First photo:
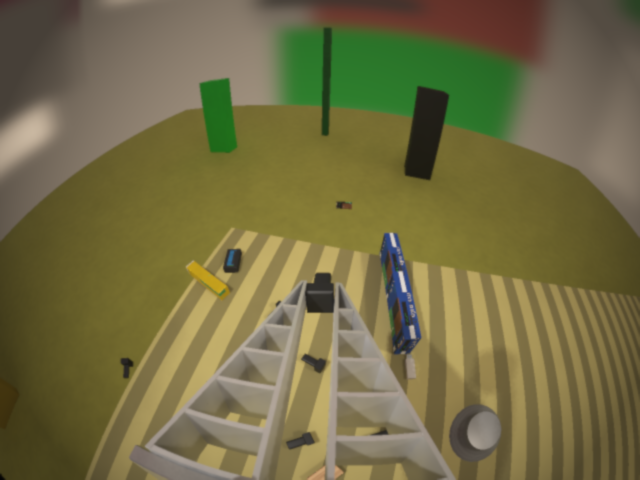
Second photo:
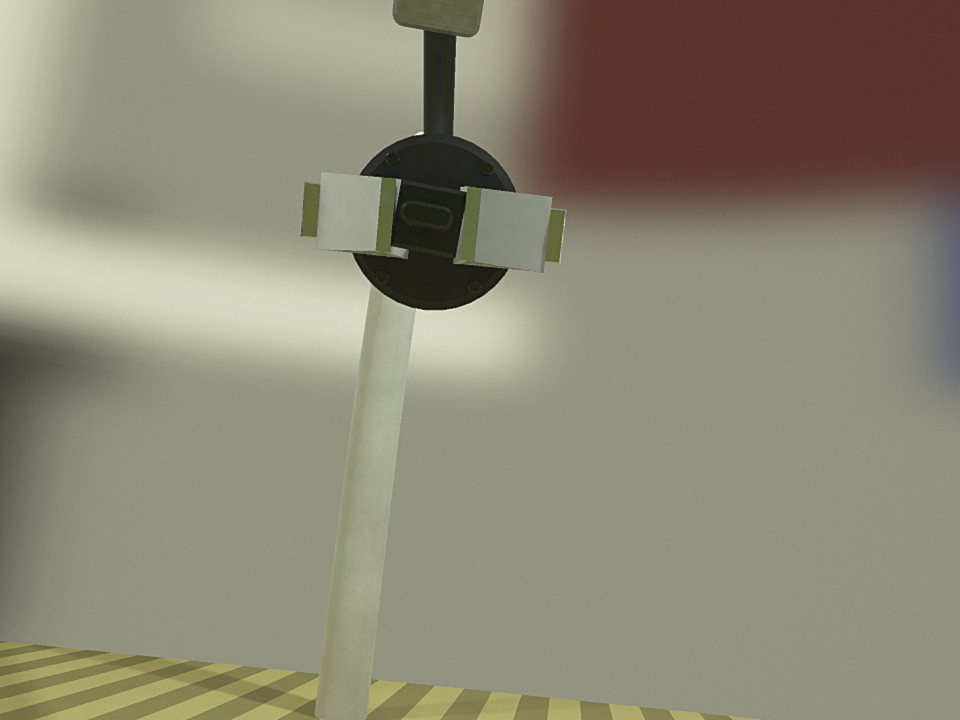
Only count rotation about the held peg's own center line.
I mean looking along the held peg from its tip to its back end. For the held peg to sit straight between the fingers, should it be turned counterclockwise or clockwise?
Counterclockwise
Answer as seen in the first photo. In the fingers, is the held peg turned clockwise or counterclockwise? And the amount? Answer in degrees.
5 degrees counterclockwise
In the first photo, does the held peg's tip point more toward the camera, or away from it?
Away
